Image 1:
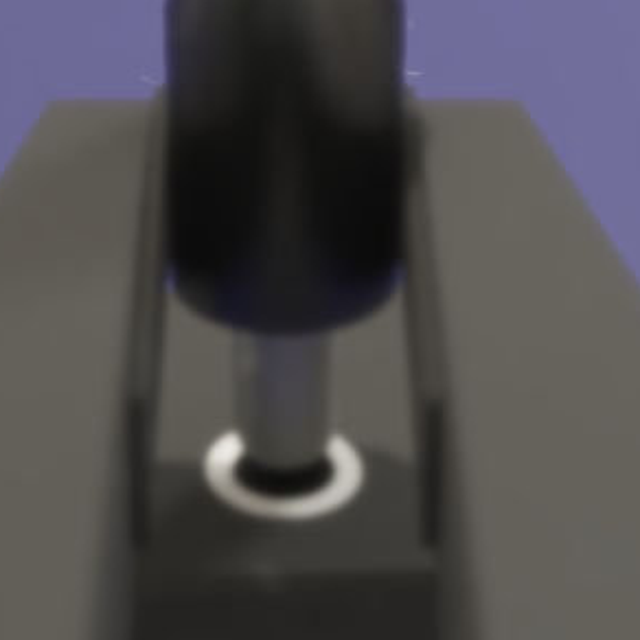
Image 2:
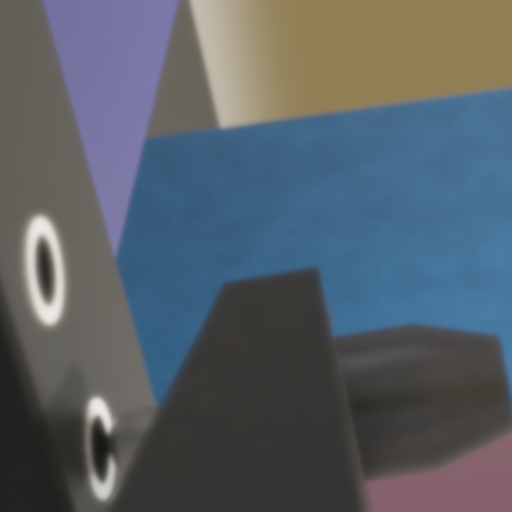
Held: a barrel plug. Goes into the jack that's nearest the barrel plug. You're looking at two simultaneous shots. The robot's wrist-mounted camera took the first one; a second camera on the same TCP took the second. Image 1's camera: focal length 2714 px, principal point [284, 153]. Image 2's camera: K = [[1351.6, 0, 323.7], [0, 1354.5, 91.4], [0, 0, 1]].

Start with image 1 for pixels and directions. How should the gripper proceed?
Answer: It's lined up and straight, so guide it straight in.

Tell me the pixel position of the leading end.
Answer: [284, 448]

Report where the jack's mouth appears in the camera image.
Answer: [283, 469]

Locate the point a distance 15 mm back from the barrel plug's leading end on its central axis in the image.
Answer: [284, 209]

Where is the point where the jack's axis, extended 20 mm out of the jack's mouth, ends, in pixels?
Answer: [293, 154]

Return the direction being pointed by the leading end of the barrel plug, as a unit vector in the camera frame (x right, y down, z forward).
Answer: [0.00, 0.88, 0.47]

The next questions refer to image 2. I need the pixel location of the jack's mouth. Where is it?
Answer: [100, 448]

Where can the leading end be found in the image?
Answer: [115, 445]

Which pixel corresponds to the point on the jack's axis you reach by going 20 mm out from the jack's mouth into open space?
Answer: [331, 421]

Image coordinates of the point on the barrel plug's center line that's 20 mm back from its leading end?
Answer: [345, 408]

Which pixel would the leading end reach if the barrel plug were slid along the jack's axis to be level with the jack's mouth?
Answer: [100, 447]

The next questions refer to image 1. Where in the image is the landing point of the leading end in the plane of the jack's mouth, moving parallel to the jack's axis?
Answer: [284, 467]
